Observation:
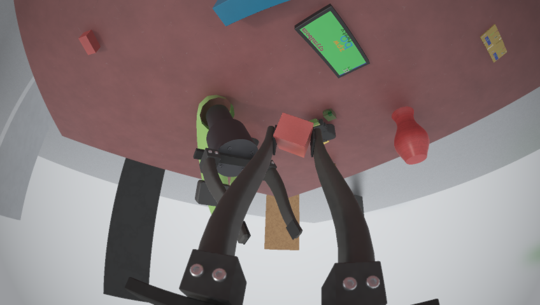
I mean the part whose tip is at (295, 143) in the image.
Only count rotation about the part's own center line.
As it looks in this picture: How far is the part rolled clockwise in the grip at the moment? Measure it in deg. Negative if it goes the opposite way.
+18.2
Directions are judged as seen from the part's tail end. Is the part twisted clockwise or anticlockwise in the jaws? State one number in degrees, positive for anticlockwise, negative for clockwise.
-18.2
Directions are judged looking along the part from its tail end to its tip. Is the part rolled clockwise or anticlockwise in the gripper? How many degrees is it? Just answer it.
clockwise, 18.2°
